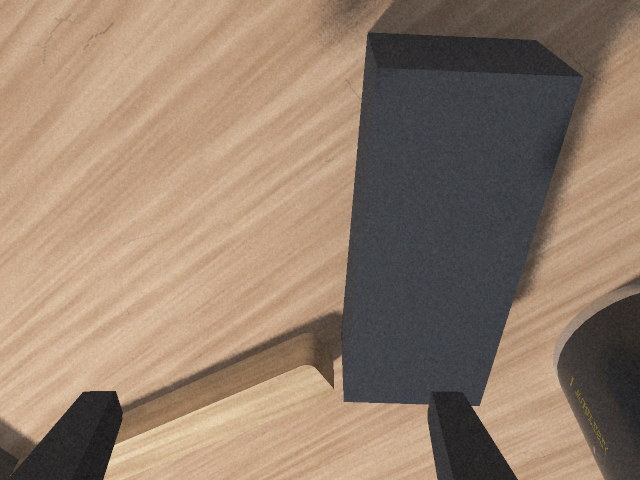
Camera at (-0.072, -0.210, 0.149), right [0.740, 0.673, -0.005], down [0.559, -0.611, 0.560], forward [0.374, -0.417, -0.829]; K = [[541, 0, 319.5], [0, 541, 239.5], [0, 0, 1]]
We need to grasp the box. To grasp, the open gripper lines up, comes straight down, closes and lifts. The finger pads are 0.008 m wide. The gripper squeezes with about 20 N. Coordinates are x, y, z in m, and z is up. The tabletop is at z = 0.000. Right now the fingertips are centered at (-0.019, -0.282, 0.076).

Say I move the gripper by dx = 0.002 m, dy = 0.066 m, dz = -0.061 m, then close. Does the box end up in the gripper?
Yes.

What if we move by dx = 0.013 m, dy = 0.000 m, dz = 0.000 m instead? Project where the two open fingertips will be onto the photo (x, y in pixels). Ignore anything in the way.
(172, 429) and (469, 429)

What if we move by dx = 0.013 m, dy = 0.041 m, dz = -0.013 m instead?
(302, 277) and (617, 277)

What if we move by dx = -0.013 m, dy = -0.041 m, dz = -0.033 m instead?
(40, 355) and (267, 355)

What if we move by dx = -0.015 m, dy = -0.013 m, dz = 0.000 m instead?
(21, 401) and (330, 401)

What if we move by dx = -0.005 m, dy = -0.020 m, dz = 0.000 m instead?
(48, 436) and (340, 437)

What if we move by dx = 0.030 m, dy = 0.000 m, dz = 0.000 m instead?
(236, 461) and (517, 462)

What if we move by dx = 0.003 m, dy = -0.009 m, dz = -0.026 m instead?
(142, 343) and (392, 343)

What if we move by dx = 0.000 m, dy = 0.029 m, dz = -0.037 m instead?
(231, 216) and (496, 216)
